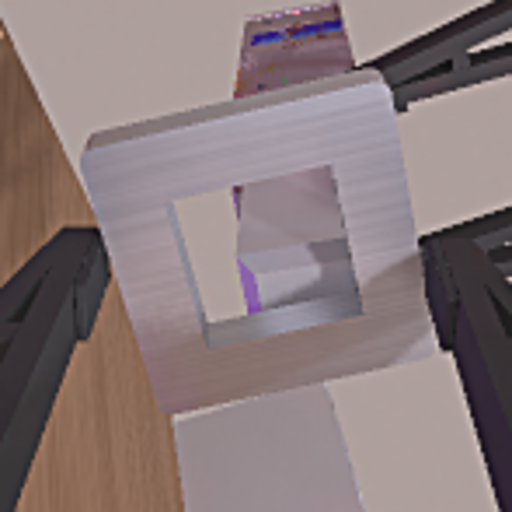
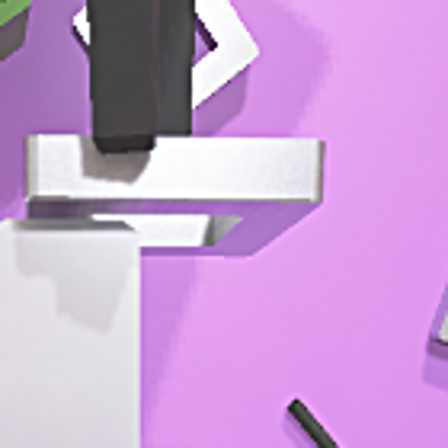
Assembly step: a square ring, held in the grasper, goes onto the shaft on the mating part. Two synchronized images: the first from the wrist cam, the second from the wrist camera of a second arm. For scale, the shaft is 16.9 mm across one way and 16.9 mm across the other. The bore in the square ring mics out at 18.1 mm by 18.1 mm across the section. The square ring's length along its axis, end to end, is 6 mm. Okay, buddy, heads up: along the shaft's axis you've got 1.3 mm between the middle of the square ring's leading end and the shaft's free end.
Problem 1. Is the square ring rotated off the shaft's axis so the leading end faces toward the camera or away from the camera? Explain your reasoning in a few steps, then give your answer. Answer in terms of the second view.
Leading end at [155, 232]
10 mm back along its center line: [156, 148]
If it were straight, that would be at [155, 149]
The difference has a component of 1.5 px toward the camera
At about 2.89 px/mm, that's 1.5 / 2.89 = 0.5 mm
Its tail end leans asin(0.5 / 10) = 3° that way, so its leading end points away from the camera
=> Away

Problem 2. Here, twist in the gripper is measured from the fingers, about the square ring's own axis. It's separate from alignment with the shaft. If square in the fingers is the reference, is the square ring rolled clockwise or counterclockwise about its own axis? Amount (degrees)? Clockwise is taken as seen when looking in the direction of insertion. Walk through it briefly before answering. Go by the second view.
Across its leading end, its midline runs from [23, 230] to [284, 233]
Square in the fingers, that would run from [28, 237] to [290, 226]
So it's rolled about 15° counterclockwise
=> Counterclockwise, 15°

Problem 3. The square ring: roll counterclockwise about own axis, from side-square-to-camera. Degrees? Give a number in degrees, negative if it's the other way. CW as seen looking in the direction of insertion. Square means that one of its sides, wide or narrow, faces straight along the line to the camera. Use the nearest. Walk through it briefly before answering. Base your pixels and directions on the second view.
Across its leading end, its midline runs from [23, 230] to [284, 233]
Square to the camera, that would run from [25, 234] to [288, 229]
So it's rolled about 8° counterclockwise
=> 8

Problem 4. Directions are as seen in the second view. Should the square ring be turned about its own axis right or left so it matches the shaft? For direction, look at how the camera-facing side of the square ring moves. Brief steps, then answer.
Across its leading end, its midline runs from [23, 230] to [284, 233]
Matched to the shaft, that would run from [24, 232] to [286, 232]
So it's rolled about 3° right
=> Left

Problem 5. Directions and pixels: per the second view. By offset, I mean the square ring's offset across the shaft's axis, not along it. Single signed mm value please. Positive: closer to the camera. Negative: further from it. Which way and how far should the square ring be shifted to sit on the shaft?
4.8

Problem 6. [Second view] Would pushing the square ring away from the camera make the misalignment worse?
Yes

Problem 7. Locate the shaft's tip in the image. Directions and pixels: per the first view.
[317, 314]

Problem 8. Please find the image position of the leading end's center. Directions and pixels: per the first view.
[265, 237]

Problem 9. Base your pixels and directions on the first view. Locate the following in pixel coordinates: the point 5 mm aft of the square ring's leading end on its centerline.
[266, 255]

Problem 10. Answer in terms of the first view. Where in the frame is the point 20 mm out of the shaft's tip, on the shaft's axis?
[323, 405]

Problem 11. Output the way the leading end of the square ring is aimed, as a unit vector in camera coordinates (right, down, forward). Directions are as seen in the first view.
[-0.05, -0.43, 0.90]

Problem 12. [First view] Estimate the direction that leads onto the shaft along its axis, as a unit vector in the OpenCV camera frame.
[0.00, -0.44, 0.90]

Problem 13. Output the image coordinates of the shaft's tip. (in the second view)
[64, 233]

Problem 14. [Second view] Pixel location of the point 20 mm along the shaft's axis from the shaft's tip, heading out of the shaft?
[64, 61]

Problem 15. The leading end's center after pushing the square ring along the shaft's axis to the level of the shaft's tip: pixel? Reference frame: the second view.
[155, 242]

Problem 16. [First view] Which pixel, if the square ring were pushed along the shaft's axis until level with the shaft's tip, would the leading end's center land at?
[265, 233]

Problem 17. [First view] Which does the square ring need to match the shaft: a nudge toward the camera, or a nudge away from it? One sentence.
It needs a nudge away from the camera.
